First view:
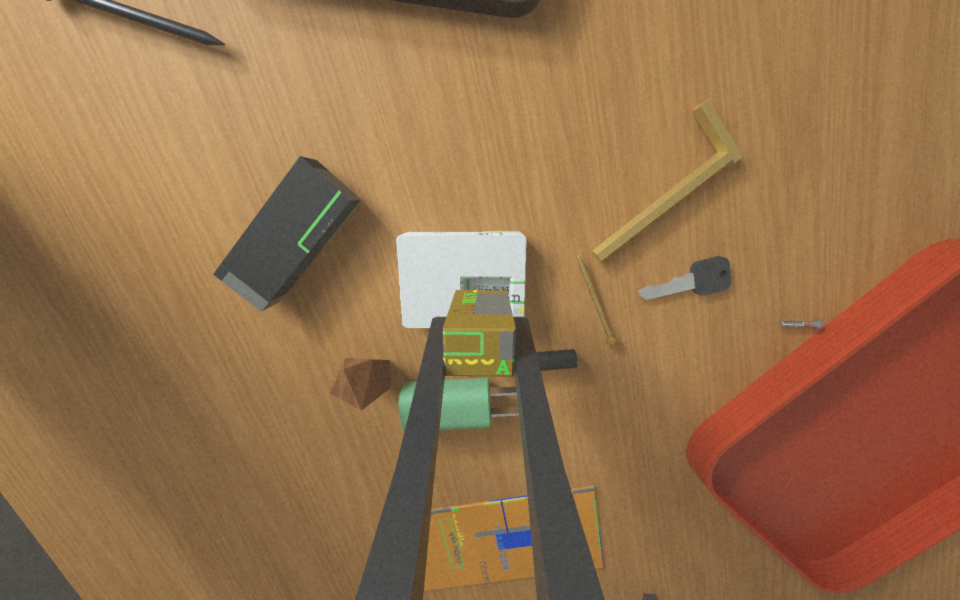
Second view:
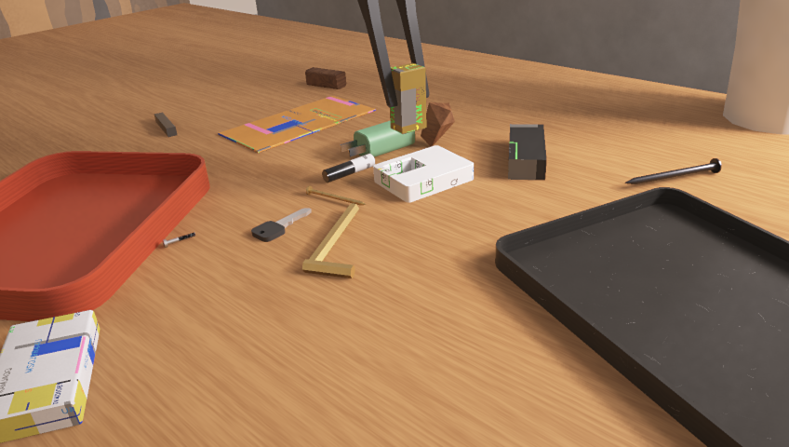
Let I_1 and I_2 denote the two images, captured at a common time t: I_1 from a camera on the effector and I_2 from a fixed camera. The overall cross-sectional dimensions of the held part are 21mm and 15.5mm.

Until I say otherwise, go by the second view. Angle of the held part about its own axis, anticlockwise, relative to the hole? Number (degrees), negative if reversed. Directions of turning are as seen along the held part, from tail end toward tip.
0

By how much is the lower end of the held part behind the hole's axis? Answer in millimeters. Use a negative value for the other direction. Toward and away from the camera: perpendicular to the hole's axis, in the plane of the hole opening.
-1.5

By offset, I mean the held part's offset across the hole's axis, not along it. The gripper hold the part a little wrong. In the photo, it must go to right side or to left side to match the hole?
Left side

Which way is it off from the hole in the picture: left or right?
Right

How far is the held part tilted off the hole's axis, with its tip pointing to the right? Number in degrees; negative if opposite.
-1

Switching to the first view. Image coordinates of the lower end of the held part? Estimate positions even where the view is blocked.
(481, 307)

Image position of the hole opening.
(486, 296)

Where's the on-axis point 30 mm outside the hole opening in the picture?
(487, 316)

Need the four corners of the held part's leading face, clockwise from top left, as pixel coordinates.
(457, 291), (505, 291), (504, 324), (458, 323)

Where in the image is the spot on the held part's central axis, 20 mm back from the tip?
(480, 324)

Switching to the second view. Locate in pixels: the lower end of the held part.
(408, 128)

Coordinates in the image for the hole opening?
(404, 165)

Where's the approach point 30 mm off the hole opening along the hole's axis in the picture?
(402, 127)

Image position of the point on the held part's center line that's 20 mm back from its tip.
(407, 102)

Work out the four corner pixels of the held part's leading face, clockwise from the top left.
(391, 129), (414, 123), (425, 128), (402, 134)

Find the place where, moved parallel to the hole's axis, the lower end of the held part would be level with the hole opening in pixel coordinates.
(410, 166)

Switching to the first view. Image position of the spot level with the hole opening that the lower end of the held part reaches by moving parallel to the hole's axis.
(481, 289)
